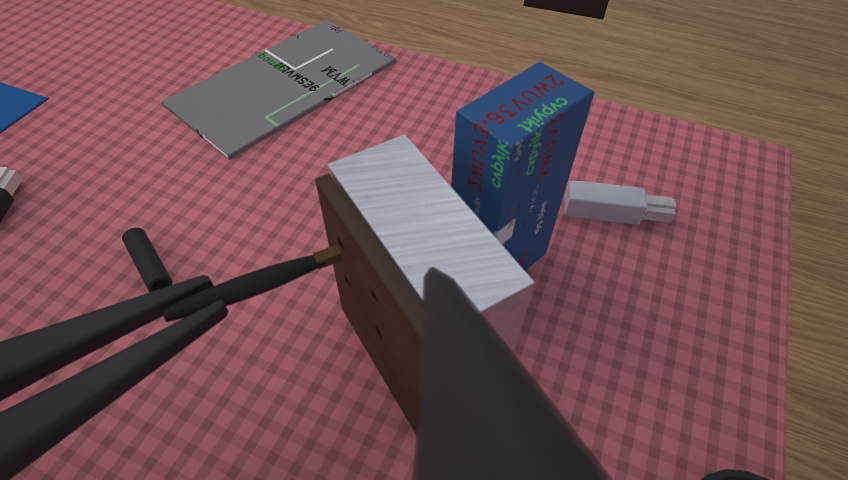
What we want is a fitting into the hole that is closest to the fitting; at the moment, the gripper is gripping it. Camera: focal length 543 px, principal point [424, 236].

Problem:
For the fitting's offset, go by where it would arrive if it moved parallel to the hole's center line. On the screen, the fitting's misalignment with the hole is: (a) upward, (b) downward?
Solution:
(b) downward
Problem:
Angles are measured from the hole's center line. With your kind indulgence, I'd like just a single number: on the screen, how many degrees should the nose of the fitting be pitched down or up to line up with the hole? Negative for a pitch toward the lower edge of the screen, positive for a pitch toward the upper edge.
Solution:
+4°
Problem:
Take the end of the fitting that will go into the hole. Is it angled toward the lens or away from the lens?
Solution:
Toward the lens
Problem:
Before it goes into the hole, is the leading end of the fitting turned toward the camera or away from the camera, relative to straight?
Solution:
toward
